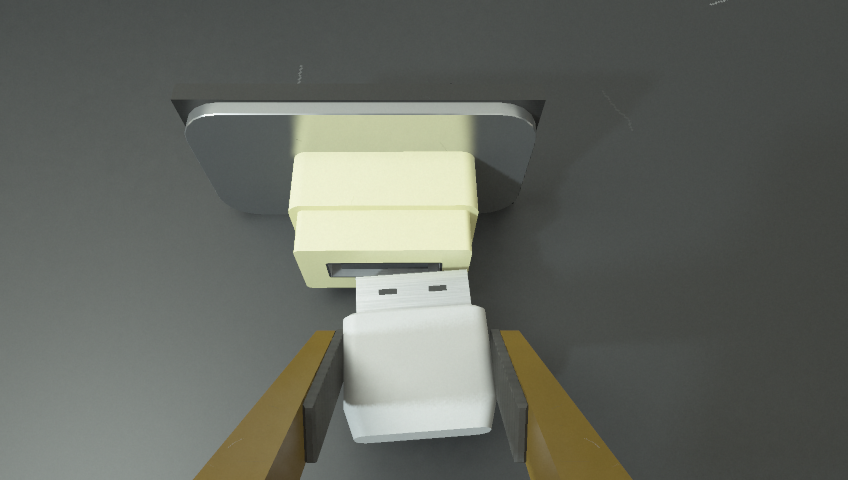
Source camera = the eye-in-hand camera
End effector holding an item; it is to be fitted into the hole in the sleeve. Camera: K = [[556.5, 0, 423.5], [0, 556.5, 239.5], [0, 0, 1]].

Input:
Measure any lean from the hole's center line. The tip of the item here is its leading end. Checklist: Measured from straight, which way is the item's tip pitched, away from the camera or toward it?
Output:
The tip is pitched 2° away from the camera.
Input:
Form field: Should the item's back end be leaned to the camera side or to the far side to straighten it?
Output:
The back end should be leaned 2° to the far side.
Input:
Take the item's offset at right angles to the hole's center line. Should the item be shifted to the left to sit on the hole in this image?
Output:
Yes
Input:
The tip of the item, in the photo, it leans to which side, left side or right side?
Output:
left
